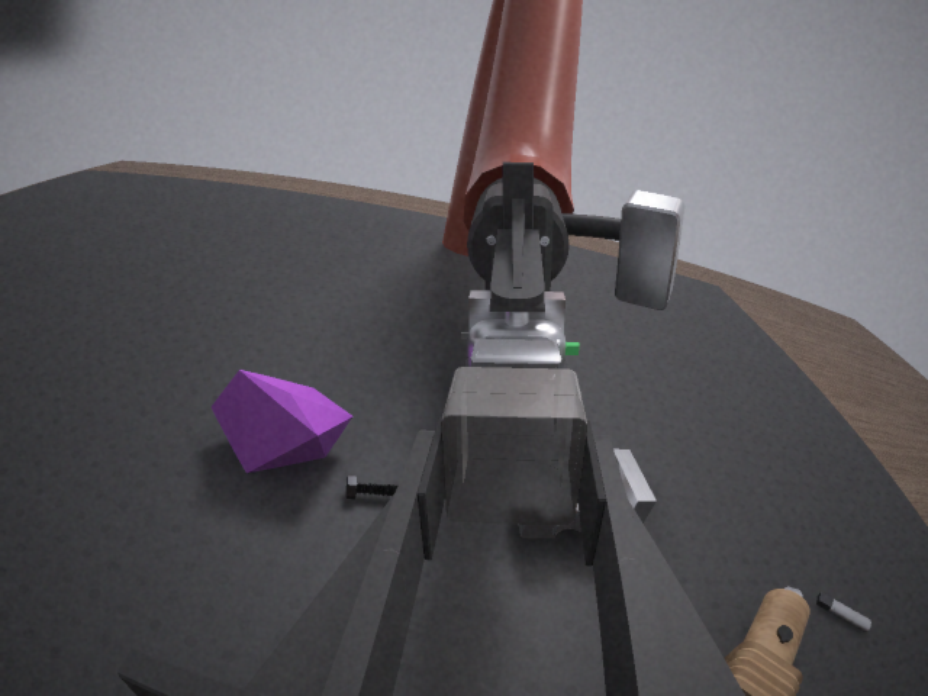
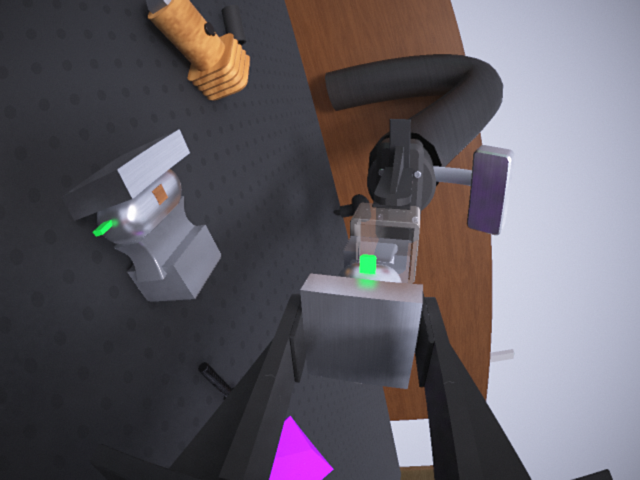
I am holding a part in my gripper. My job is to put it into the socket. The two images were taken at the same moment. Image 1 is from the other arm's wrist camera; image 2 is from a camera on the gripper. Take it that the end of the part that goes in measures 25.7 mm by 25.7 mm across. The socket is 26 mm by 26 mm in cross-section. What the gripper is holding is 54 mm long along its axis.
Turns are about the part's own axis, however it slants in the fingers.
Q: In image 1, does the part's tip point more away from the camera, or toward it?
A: Toward
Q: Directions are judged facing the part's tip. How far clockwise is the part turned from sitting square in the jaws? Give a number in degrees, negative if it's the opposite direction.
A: 0
